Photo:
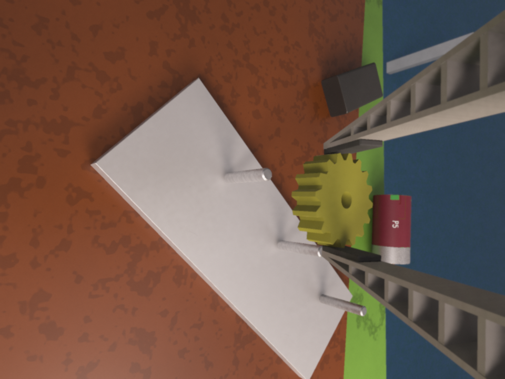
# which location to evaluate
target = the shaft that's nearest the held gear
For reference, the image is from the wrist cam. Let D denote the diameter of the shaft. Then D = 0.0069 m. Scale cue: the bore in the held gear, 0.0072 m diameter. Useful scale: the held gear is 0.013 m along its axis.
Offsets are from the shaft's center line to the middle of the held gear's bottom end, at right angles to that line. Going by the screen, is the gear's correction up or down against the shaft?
The correction is up on the screen.
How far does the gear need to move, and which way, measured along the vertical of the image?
13.5 mm toward the top
